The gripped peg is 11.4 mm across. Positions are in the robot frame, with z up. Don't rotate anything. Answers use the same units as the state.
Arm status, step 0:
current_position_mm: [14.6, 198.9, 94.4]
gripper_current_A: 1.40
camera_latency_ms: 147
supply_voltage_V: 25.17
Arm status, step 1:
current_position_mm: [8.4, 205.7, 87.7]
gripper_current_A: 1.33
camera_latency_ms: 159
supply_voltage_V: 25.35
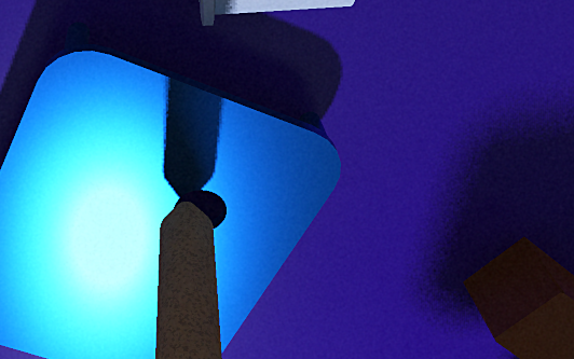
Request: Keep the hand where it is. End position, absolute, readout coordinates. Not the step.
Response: [8.4, 205.7, 87.7]
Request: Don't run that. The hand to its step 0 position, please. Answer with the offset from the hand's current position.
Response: [6.2, -6.8, 6.7]
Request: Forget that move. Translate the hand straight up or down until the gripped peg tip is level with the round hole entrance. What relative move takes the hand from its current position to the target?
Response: [0.0, 0.0, -2.9]
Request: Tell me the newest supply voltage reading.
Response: 25.35 V
